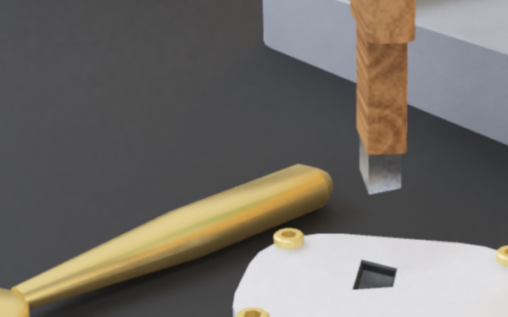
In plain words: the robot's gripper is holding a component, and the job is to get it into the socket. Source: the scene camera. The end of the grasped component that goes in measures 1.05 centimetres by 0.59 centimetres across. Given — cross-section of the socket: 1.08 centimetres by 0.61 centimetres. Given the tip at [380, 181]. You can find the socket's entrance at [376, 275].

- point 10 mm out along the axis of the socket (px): [376, 225]
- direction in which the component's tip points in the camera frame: [0.04, 0.95, 0.30]
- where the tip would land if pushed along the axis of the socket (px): [380, 288]
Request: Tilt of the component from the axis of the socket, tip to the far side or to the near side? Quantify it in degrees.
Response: 0 degrees
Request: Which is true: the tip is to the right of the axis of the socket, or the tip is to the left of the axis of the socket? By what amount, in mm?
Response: 0.8 mm right
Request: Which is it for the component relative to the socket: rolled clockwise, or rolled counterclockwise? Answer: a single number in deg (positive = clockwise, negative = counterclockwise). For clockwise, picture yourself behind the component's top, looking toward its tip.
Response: -16
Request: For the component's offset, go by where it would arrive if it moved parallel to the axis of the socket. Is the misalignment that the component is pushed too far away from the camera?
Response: No
